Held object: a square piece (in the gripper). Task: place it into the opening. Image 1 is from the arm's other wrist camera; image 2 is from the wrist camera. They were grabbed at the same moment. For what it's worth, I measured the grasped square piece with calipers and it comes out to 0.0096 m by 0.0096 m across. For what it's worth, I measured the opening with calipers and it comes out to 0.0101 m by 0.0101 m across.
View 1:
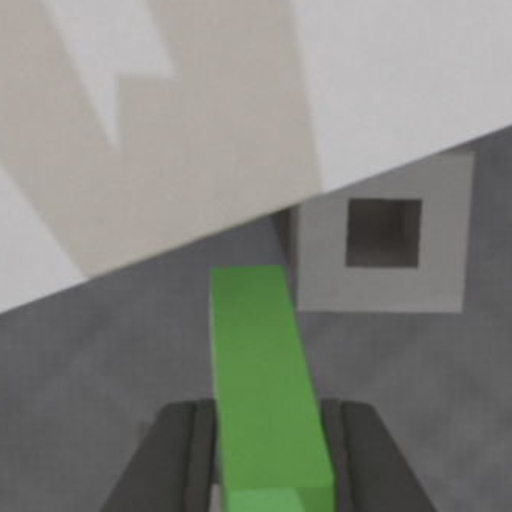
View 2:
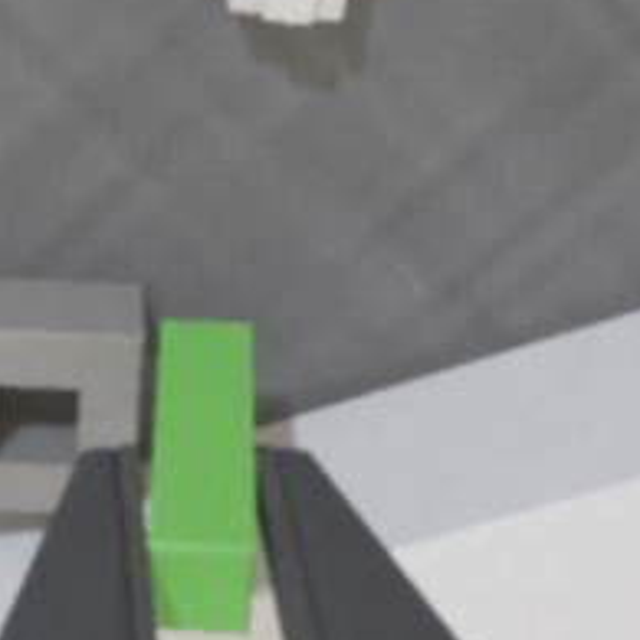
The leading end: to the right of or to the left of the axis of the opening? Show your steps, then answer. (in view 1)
Leading end at [245, 298], opening at [383, 233]
Gap along the axis ≈ 0.5 mm
Pushed straight in, it lands at [245, 296]
Its miss has a component of 147.5 px left
Scale that way ≈ 7.35 px/mm
Offset = 147.5 / 7.35 = 20.1 mm
Answer: left
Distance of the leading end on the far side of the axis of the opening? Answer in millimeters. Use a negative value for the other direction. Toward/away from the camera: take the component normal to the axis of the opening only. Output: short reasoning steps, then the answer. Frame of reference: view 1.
View 1: leading end at [245, 298], opening at [383, 233]
View 2: leading end at [204, 359], opening at [34, 426]
Let g be the gap along the axis, d the offset away from view 1's camera, and s the offset to the right in view 1
s ≈ -20.1 mm
In view 1 it looks 1.8 mm out along the axis: 0.41 g + 0.9 d + 0.17 s = 1.8
In view 2 it looks -8.4 mm out along the axis: 0.47 g - 0.86 d + 0.19 s = -8.4
Solving: g = 0.5 mm, d = 5.6 mm
Answer: 5.6
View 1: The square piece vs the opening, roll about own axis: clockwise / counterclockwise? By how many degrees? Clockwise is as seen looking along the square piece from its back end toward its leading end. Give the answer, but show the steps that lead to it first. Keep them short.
Across its leading end, its midline runs from [209, 300] to [280, 297]
Matched to the opening, that would run from [209, 299] to [280, 298]
So it's rolled about 2° counterclockwise
Answer: counterclockwise, 2 degrees
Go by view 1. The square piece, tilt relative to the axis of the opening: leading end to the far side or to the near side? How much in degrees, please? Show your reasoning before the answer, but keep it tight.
Leading end at [245, 298]
30 mm back along its center line: [263, 426]
If it were straight, that would be at [247, 430]
The difference has a component of 1.4 px to the near side
At about 8.58 px/mm, that's 1.4 / 8.58 = 0.2 mm
Its back end leans asin(0.2 / 30) = 0° that way
Answer: 0 degrees
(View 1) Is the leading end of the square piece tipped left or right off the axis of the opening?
left
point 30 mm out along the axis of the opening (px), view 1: [426, 347]
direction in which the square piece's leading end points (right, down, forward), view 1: [-0.09, -0.17, 0.98]
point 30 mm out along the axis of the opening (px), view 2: [27, 566]
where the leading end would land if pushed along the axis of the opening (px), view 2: [204, 357]
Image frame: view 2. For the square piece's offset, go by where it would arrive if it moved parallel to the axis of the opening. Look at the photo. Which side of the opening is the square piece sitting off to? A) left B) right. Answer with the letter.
B
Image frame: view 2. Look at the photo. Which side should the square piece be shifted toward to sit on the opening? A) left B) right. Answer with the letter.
A
